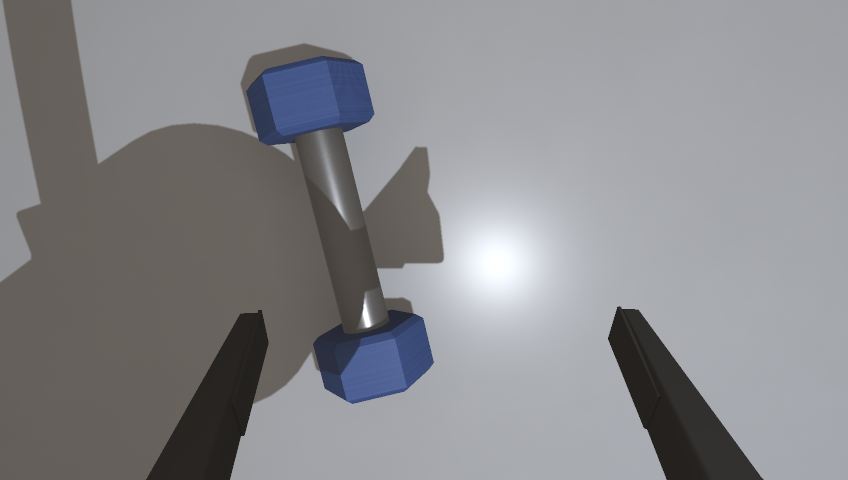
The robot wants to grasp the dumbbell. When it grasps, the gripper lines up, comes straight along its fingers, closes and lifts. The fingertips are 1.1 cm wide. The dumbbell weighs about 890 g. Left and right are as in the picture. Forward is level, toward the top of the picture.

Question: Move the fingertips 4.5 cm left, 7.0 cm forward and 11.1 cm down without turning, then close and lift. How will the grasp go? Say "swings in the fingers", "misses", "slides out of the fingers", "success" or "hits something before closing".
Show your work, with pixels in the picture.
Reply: Open fingertips: (217, 91) and (415, 92)
Their height above the table: 6.8 cm
Way in: clear.
Between the pads: nothing. They close 1.7 cm short of it.
Answer: misses

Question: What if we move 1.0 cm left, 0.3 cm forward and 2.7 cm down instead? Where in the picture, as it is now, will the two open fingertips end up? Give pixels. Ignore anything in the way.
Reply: (254, 291) and (544, 288)

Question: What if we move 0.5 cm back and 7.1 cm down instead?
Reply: (314, 288) and (540, 286)
